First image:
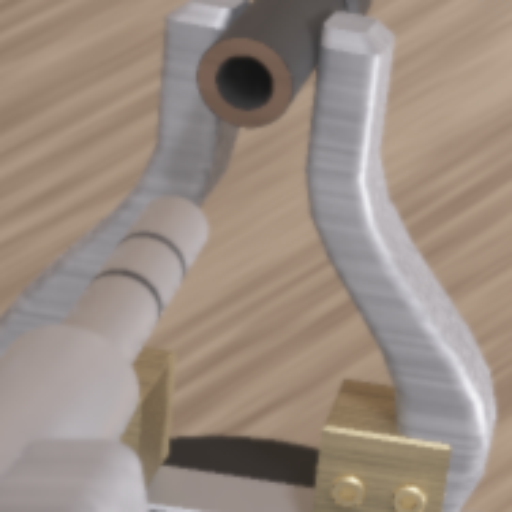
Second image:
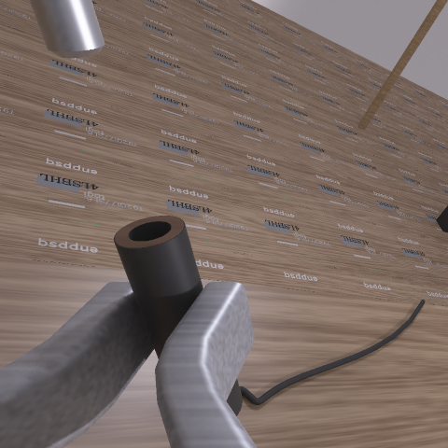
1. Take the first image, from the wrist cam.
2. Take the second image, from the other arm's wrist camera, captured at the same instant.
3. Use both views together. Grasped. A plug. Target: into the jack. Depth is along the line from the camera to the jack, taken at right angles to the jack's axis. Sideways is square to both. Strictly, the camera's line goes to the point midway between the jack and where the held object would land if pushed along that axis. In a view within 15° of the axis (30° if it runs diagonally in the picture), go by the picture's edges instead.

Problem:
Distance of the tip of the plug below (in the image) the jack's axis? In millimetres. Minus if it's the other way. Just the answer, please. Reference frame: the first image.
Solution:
4.5
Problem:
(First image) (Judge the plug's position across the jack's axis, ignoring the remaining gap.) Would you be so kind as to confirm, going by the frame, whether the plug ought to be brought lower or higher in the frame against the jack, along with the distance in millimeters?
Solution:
Higher, 4.5 mm
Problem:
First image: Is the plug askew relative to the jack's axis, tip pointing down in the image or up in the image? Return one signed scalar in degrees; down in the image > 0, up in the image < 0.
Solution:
-1
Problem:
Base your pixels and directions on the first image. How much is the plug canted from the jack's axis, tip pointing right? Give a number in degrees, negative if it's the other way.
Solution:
-1
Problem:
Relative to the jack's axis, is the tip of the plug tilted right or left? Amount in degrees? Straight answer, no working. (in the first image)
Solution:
Left, 1°
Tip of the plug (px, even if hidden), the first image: (177, 222)
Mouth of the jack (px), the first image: (244, 82)
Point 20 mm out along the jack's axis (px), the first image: (194, 144)
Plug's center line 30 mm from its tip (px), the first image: (70, 383)
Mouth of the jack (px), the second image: (150, 231)
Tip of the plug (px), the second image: (79, 54)
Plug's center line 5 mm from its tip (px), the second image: (65, 11)
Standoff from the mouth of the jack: 29.0 mm
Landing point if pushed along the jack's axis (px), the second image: (144, 245)
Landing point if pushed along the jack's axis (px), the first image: (252, 120)
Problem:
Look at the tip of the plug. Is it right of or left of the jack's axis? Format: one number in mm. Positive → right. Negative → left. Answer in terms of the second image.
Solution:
-1.4
